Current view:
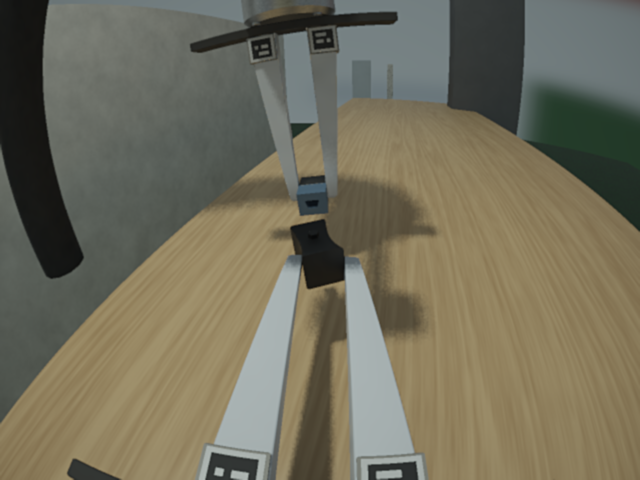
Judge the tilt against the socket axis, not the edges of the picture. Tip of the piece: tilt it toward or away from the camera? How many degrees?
Toward, 5°

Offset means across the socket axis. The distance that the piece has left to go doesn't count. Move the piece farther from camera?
No

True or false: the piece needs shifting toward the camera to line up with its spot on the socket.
True

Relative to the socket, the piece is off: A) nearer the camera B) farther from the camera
B

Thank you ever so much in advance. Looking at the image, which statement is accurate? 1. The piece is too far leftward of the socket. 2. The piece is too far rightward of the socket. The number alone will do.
1

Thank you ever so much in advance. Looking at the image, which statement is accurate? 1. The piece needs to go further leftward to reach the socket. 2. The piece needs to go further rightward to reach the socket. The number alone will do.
2

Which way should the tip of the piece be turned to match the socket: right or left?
Right

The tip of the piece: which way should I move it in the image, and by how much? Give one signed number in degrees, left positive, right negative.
-15°

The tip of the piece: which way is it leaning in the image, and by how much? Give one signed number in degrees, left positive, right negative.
15°
